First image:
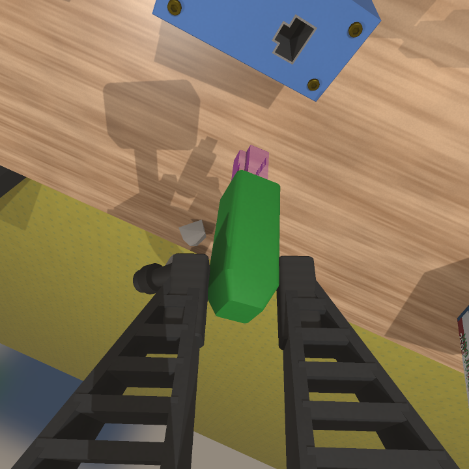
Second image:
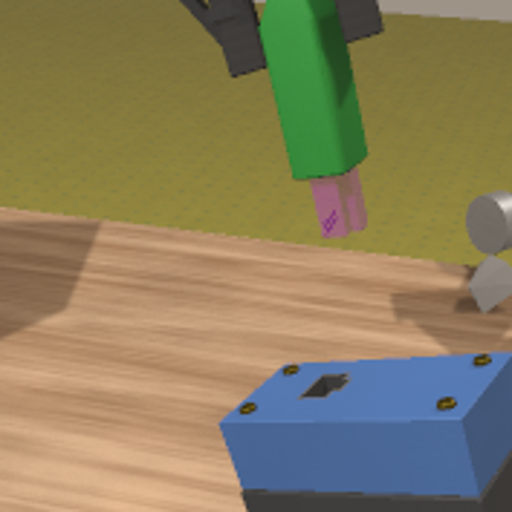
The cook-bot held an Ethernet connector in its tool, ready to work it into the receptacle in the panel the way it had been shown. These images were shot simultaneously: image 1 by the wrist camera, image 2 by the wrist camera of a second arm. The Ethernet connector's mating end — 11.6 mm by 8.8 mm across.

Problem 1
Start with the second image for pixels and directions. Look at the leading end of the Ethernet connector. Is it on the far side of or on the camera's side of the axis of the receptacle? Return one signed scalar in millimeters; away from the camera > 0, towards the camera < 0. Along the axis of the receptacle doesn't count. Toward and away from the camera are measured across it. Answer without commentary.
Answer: +23.6
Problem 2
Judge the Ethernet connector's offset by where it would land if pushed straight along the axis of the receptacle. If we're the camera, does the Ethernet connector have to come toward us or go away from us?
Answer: toward us
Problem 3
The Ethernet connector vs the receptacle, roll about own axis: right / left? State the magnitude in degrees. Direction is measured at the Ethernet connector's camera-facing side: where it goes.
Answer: Right, 4.3°
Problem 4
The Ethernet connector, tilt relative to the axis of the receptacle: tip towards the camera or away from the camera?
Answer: Away
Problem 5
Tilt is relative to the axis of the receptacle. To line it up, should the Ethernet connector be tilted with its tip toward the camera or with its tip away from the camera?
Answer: Tilt it 2.0° with its tip toward the camera.
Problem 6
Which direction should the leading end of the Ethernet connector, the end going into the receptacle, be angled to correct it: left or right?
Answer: right
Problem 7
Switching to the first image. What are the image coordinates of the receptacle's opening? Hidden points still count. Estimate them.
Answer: (293, 40)
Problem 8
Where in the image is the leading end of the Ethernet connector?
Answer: (252, 160)
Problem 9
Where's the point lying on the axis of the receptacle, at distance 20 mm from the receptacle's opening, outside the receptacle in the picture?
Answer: (298, 74)
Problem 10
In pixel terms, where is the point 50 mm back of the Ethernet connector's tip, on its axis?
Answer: (240, 295)
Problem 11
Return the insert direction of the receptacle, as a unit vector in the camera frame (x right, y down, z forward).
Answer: [0.03, -0.81, 0.58]
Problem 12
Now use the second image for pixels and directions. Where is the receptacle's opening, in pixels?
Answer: (324, 386)
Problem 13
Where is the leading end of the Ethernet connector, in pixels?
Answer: (344, 229)
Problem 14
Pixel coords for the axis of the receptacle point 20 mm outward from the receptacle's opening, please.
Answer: (300, 308)
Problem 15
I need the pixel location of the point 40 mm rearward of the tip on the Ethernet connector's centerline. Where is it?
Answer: (308, 57)
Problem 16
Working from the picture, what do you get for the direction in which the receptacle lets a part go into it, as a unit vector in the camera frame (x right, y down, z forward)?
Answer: [0.27, 0.85, 0.46]
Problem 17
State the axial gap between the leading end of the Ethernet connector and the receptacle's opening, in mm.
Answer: 28.7 mm
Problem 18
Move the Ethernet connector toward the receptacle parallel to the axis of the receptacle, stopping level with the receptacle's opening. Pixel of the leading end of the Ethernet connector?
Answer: (372, 337)
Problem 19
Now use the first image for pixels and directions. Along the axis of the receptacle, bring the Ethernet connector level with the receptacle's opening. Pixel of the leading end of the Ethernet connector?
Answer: (252, 108)
